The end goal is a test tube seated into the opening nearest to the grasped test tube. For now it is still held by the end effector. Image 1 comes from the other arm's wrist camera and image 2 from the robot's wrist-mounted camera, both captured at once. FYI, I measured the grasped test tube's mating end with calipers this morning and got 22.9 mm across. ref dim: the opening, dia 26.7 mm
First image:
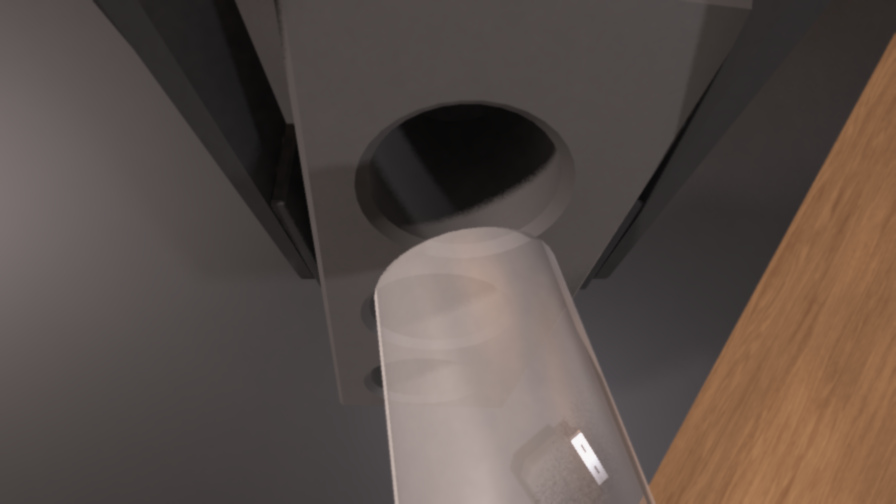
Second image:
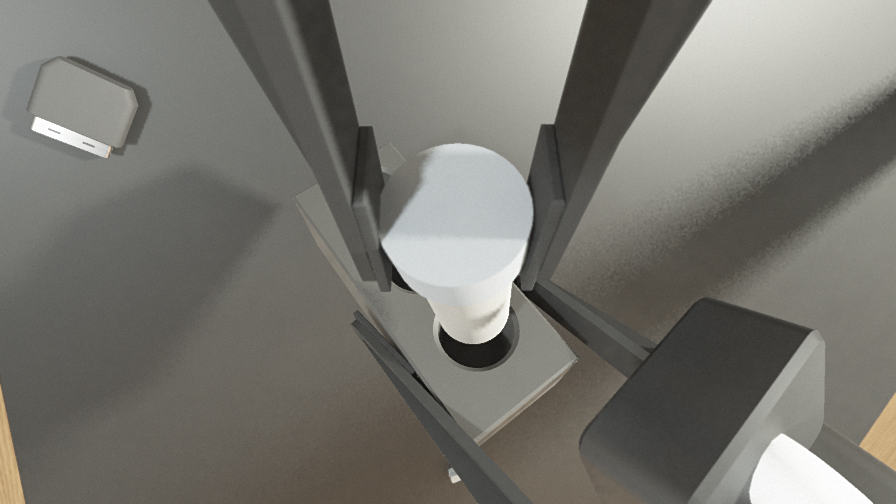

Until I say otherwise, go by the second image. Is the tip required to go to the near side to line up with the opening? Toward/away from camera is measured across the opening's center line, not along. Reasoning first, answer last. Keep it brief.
The second image: tip at (473, 309), opening at (476, 328)
The first image: tip at (465, 282), opening at (464, 193)
Let g be the gap along the axis, d the offset away from the second image's camera, and s the offset to the right in the second image
s ≈ -1.9 mm
In the second image it looks 5.9 mm out along the axis: 0.32 g + 0.95 d + 0.02 s = 5.9
In the first image it looks 11.1 mm out along the axis: 0.72 g + 0.38 d - 0.58 s = 11.1
Solving: g = 12.9 mm, d = 1.9 mm
Final answer: yes

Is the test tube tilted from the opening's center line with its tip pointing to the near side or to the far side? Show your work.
Tip at (473, 309)
50 mm back along its center line: (462, 257)
If it were straight, that would be at (482, 231)
The difference has a component of 27.4 px to the near side
At about 3.9 px/mm, that's 27.4 / 3.9 = 7.0 mm
Its back end leans asin(7.0 / 50) = 8° that way, so its tip points to the far side
Final answer: far side

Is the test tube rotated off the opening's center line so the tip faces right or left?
right

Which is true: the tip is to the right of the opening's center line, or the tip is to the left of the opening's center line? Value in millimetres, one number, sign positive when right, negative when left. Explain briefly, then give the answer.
Tip at (473, 309), opening at (476, 328)
Gap along the axis ≈ 12.8 mm
Pushed straight in, it lands at (471, 322)
Its miss has a component of 5.6 px left
Scale that way ≈ 2.9 px/mm
Offset = 5.6 / 2.9 = 1.9 mm
Final answer: -1.9
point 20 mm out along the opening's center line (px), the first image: (472, 323)
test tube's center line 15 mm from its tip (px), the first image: (493, 396)
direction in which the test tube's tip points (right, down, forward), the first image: [-0.17, -0.77, 0.61]
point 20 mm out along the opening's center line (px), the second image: (479, 307)
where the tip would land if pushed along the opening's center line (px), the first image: (461, 207)
